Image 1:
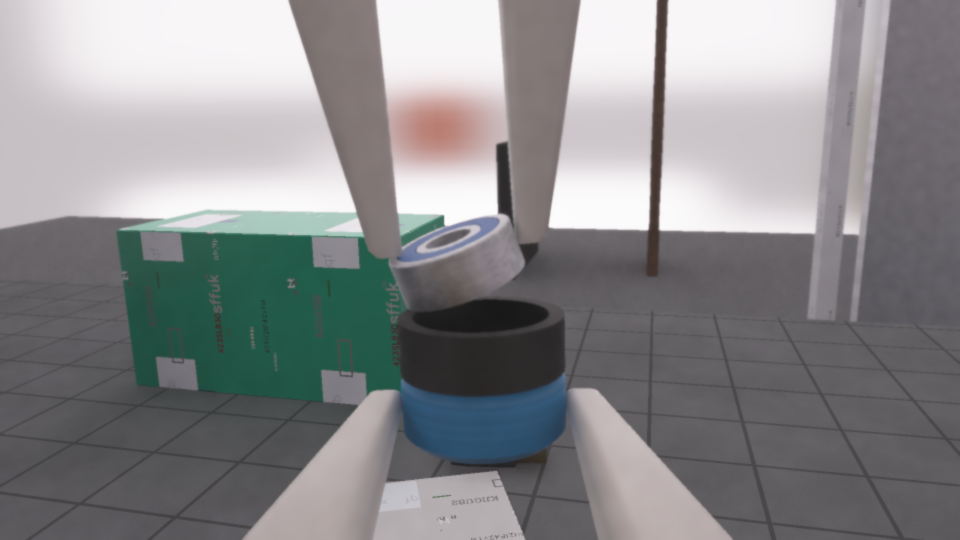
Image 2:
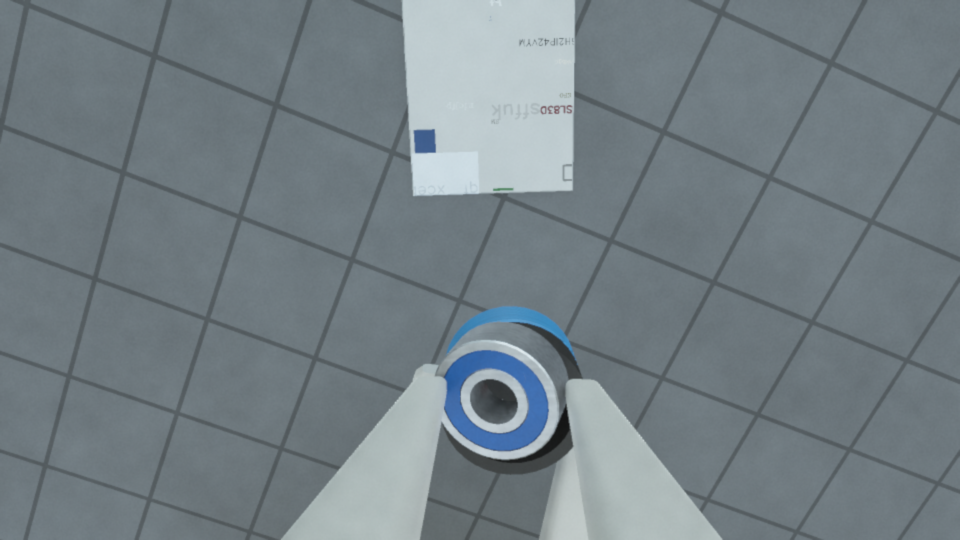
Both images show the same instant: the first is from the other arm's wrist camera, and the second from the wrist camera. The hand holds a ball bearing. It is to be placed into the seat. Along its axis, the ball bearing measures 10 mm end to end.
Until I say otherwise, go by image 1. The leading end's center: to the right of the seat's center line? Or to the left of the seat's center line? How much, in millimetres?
3 mm left
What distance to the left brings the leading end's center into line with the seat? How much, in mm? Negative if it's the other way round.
-3
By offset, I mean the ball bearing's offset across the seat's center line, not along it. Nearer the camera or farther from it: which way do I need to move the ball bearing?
Nearer the camera.
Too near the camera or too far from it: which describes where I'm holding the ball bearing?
Too far from it.
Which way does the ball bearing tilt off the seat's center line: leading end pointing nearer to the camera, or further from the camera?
further
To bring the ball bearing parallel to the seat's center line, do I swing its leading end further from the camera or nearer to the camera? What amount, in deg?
6° nearer
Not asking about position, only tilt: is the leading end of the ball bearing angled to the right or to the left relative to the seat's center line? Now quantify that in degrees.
18° right
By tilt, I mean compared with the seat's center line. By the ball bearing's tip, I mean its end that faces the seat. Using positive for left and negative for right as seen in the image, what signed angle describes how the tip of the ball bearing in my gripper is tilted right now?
-18°
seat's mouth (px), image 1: (480, 314)
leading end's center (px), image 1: (464, 282)
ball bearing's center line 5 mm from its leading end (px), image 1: (456, 259)
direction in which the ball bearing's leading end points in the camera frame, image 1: [0.34, 0.90, 0.27]
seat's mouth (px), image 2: (514, 408)
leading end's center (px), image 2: (507, 379)
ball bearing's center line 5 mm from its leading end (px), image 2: (500, 390)
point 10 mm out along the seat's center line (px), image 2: (516, 430)
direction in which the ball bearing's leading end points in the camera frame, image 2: [0.31, -0.30, 0.90]
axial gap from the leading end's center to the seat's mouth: 5 mm
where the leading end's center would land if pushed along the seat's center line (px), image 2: (506, 370)
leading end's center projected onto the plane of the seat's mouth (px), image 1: (465, 305)
